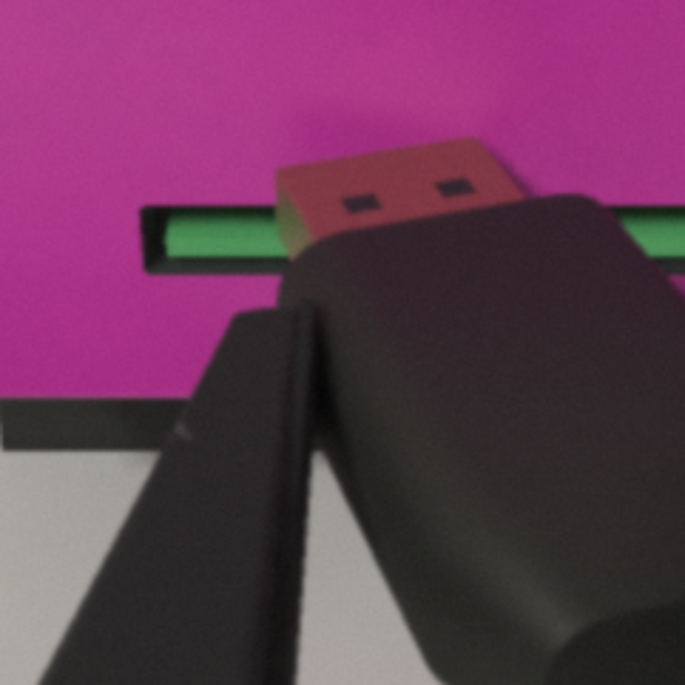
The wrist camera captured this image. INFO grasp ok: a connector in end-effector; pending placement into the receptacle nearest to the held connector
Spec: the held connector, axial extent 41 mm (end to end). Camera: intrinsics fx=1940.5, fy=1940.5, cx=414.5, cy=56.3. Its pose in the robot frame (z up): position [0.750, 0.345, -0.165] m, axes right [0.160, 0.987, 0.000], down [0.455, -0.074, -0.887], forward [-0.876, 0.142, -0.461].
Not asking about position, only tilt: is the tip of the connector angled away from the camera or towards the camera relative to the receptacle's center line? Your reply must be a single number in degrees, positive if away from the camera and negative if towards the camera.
5
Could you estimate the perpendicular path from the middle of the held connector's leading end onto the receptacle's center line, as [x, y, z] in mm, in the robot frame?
[-1.2, -7.7, -5.1]
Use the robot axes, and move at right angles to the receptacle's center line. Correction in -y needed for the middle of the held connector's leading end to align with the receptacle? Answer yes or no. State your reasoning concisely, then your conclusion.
Move right ≈ -7.2 mm, along [0.16, 0.98, -0.10]
Move away from the camera ≈ 5.9 mm, along [-0.02, -0.10, -0.99]
y: -7.2 × 0.98 + 5.9 × -0.1 = -7.6 mm
=> yes
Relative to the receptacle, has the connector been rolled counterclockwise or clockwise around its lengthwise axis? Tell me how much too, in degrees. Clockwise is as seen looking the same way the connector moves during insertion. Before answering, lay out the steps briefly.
Across its tip, its midline runs from (274, 201) to (476, 167)
Matched to the receptacle, that would run from (274, 201) to (476, 167)
So it's rolled about 0°
=> 0°
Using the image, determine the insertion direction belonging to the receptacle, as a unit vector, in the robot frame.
[-0.99, 0.16, 0.00]
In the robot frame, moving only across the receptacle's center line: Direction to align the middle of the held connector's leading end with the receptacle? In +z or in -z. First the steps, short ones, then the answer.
Move right ≈ -7.2 mm, along [0.16, 0.98, -0.10]
Move away from the camera ≈ 5.9 mm, along [-0.02, -0.10, -0.99]
z: -7.2 × -0.1 + 5.9 × -0.99 = -5.1 mm
=> -z
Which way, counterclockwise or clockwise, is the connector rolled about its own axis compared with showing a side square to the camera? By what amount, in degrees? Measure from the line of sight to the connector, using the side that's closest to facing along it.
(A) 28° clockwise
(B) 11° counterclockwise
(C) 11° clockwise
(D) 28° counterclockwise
A
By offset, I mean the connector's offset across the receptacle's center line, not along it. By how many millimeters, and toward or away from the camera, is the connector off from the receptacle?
5.9 mm toward the camera.
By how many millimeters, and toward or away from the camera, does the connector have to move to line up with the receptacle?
5.9 mm away from the camera.
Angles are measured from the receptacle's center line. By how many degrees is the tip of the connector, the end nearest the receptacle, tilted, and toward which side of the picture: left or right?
18° to the left
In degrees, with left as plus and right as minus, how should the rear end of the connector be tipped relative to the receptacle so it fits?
+18°
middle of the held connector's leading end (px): (377, 184)
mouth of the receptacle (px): (246, 240)
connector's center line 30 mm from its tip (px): (587, 497)
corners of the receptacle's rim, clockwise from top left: (137, 205), (351, 205), (352, 275), (143, 275)
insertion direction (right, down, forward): [0.00, -0.46, 0.89]
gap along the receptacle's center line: 2.1 mm
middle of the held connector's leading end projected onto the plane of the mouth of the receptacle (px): (377, 165)
